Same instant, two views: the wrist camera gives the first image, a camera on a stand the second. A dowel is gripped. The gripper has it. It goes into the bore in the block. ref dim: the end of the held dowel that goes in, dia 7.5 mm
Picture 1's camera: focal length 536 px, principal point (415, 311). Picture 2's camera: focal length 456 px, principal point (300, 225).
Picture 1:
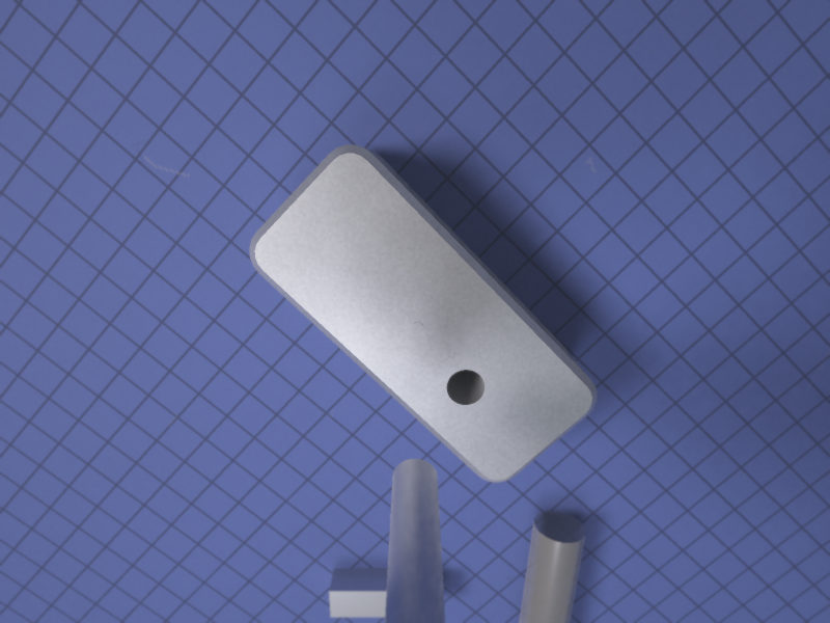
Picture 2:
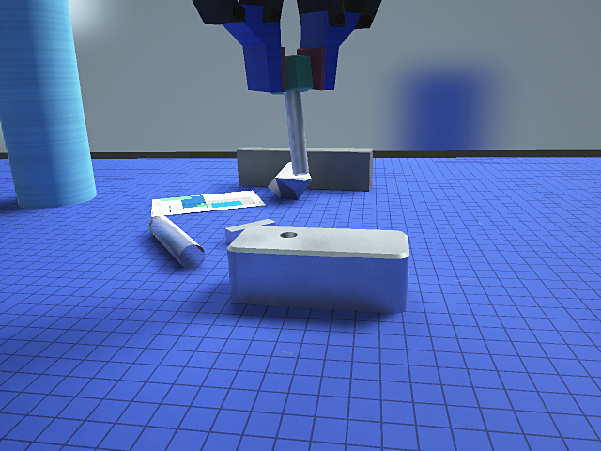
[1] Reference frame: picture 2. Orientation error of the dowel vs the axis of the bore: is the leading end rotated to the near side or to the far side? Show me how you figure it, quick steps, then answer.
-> If it were straight, the dowel would be seen about 79° from end-on
It's seen about 86° from end-on
Its back end leans 86 - 79 = 7° to the far side, so its leading end points to the near side
So: Near side
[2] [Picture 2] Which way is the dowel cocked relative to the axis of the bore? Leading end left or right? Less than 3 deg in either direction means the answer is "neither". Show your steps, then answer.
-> Leading end at (301, 174)
50 mm back along its center line: (288, 61)
If it were straight, that would be at (297, 59)
The difference has a component of 9.1 px left
At about 2.3 px/mm, that's 9.1 / 2.3 = 4.0 mm
Its back end leans asin(4.0 / 50) = 5° that way, so its leading end points right
So: Right
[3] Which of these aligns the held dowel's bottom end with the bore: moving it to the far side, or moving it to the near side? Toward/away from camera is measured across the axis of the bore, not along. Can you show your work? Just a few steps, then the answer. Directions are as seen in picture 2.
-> Picture 2: leading end at (301, 174), bore at (288, 234)
Picture 1: leading end at (415, 473), bore at (465, 387)
Let g be the gap along the axis, d the offset away from picture 2's camera, and s the offset to the right in picture 2
s ≈ 6.6 mm
In picture 2 it looks 27.5 mm out along the axis: 0.95 g + 0.32 d - 0.01 s = 27.5
In picture 1 it looks -11.7 mm across the axis (right is positive): -0.73 d - 0.68 s = -11.7
Solving: g = 25.7 mm, d = 9.9 mm
So: Near side
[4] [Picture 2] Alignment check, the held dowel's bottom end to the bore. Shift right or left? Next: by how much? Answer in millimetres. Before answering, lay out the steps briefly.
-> Leading end at (301, 174), bore at (288, 234)
Gap along the axis ≈ 25.7 mm
Pushed straight in, it lands at (302, 227)
Its miss has a component of 14.1 px right
Scale that way ≈ 2.14 px/mm
Offset = 14.1 / 2.14 = 6.6 mm
So: Left, 6.6 mm
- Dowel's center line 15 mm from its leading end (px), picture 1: (415, 543)
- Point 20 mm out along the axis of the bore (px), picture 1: (476, 432)
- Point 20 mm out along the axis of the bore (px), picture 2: (287, 192)
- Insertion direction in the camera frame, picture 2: [0.03, 0.95, 0.30]
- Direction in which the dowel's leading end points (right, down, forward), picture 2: [0.11, 0.98, 0.18]
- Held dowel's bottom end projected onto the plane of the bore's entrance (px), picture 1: (414, 407)
